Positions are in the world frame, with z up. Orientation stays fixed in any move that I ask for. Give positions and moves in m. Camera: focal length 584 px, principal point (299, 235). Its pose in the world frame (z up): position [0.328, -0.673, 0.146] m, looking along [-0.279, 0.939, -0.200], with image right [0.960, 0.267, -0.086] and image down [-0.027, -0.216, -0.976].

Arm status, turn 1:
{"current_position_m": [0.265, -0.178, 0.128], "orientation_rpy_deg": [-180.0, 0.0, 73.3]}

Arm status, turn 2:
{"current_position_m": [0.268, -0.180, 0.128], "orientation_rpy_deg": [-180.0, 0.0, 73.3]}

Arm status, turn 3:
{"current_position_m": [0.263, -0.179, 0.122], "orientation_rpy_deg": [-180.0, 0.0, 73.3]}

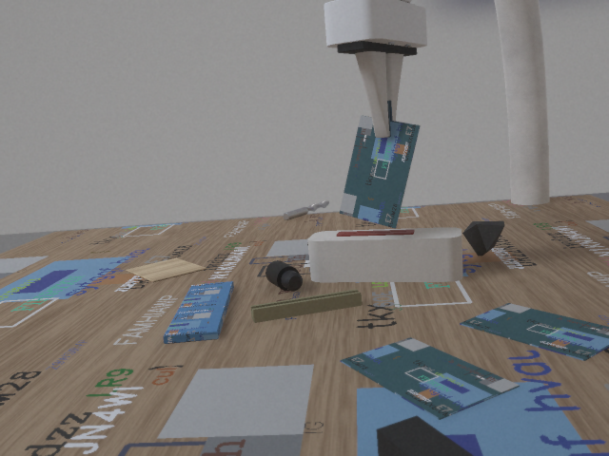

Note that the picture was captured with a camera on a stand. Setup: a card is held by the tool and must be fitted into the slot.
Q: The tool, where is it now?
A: [0.263, -0.179, 0.122]

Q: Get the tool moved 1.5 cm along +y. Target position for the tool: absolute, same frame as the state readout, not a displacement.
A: [0.263, -0.164, 0.122]
